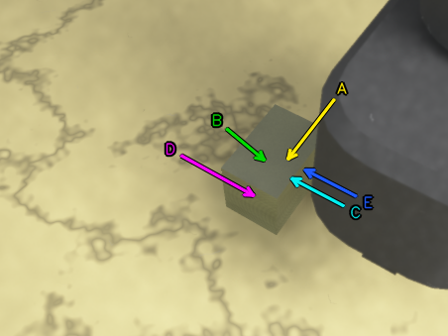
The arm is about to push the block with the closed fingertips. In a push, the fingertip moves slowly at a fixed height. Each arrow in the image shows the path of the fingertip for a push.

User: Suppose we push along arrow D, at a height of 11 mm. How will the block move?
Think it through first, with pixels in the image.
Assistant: The push goes from (181, 155) to (253, 195).
In the image, it goes mostly right.
The center of mass is at (275, 169). Projected to the push's height, it's at (275, 174).
The push's line passes below the center of mass.
Pushing right, below the center of mass, turns it counterclockwise.
Answer: It slides, and turns counterclockwise by about 25° (seen from above).
